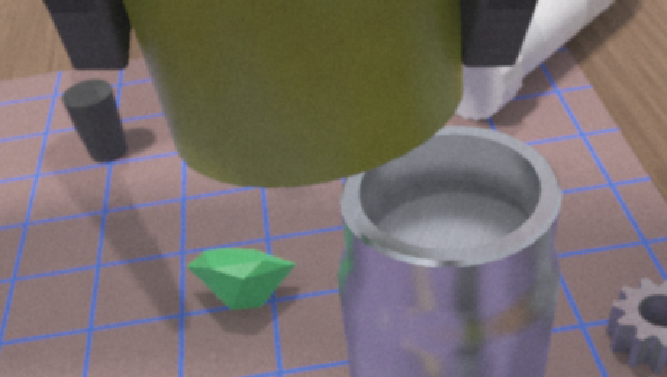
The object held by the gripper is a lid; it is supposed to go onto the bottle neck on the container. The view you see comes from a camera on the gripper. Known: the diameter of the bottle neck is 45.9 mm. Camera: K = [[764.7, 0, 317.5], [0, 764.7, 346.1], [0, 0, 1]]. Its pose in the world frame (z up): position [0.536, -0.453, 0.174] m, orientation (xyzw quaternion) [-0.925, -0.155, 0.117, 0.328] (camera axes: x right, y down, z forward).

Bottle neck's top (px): [448, 187]
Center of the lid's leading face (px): [315, 105]
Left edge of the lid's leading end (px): [176, 126]
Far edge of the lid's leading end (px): [321, 42]
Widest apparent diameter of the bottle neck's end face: 214 px
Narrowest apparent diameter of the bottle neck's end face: 133 px
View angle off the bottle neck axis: 52 deg
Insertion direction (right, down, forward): [0.11, 0.64, 0.76]
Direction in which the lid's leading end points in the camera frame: [0.18, 0.70, 0.69]
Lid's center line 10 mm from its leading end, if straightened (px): [308, 52]
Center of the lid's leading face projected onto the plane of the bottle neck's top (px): [331, 222]
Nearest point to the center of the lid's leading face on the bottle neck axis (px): [450, 67]

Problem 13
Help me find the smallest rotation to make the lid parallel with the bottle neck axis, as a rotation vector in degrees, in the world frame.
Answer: [3, 6, 0]

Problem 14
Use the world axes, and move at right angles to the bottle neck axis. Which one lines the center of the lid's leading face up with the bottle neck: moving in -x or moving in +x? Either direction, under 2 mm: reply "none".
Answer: +x

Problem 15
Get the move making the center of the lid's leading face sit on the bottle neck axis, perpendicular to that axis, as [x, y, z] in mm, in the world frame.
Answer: [20.2, 16.3, 0.0]

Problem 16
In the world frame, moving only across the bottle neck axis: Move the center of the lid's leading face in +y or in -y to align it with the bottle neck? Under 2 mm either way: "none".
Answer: +y

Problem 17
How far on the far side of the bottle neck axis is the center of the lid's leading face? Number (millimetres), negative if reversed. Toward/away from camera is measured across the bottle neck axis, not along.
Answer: -8

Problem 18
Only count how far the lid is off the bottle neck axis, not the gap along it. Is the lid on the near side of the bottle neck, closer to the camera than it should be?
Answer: Yes

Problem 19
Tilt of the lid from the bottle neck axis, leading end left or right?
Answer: Right

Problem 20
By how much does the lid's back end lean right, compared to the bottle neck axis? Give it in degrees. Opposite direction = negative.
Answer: -4

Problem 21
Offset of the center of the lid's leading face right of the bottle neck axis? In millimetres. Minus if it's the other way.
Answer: -25

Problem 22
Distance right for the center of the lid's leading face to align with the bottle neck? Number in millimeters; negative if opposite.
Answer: 25

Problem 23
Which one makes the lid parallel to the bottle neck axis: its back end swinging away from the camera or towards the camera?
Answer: Towards
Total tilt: 6 deg
